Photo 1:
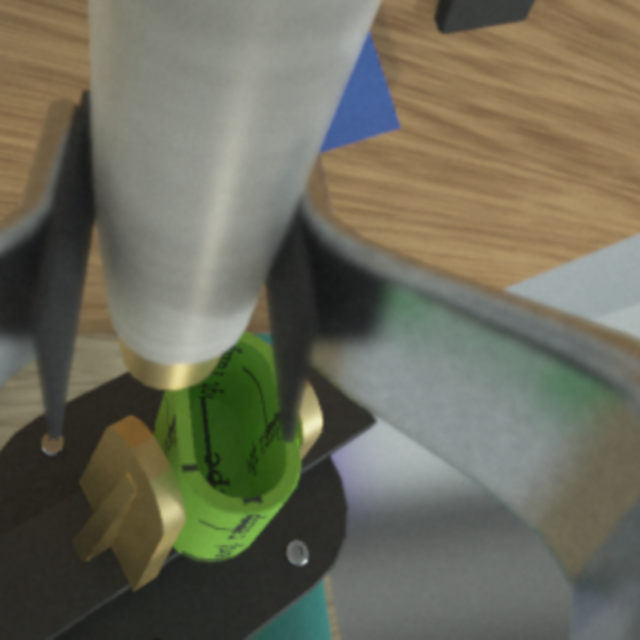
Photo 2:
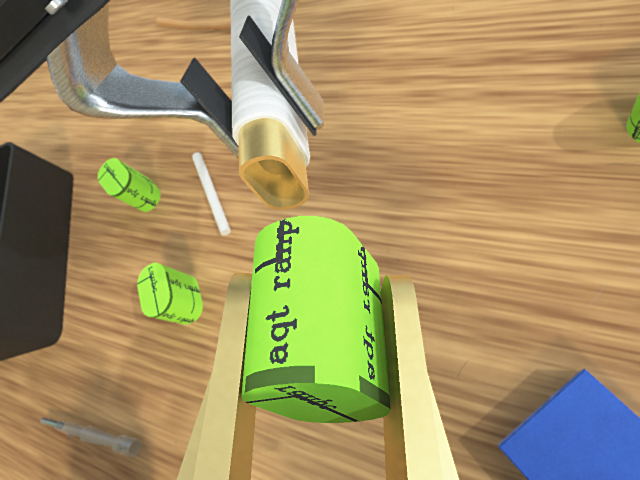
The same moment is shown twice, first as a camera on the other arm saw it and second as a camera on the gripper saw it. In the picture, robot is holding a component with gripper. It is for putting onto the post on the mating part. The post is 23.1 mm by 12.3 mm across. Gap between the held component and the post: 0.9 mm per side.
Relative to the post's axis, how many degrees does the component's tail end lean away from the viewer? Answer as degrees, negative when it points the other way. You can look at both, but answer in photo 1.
-7
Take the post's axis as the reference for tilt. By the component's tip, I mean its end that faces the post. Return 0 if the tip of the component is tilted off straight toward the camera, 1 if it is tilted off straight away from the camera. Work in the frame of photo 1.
1
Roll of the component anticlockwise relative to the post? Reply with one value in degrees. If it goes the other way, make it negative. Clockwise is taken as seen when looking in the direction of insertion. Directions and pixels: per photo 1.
7
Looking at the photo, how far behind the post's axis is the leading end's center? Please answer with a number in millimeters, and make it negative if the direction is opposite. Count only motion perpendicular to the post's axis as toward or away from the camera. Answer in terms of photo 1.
-1.7
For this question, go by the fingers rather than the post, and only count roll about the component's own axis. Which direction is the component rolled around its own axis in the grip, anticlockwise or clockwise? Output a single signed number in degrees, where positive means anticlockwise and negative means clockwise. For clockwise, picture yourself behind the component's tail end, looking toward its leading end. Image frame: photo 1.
27
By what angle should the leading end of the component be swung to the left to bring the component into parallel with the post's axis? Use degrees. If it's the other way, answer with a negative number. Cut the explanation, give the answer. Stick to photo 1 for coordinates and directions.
1
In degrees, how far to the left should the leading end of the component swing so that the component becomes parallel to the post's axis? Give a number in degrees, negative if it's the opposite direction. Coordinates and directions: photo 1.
1
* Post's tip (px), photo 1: (162, 297)
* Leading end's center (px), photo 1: (235, 413)
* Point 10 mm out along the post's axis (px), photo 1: (157, 329)
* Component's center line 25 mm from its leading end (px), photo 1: (207, 468)
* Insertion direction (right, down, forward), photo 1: [0.10, -0.55, -0.83]
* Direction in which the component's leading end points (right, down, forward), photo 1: [0.15, -0.63, -0.76]
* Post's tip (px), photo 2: (275, 185)
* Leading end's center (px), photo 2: (320, 257)
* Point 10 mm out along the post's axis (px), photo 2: (278, 219)
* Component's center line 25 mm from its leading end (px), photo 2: (320, 389)
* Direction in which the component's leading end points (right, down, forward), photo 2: [0.00, -0.84, 0.54]
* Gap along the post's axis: 27.2 mm
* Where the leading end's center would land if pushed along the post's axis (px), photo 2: (307, 150)
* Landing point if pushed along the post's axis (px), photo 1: (269, 347)
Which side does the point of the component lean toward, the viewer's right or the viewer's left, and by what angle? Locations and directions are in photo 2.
The viewer's right, 6°
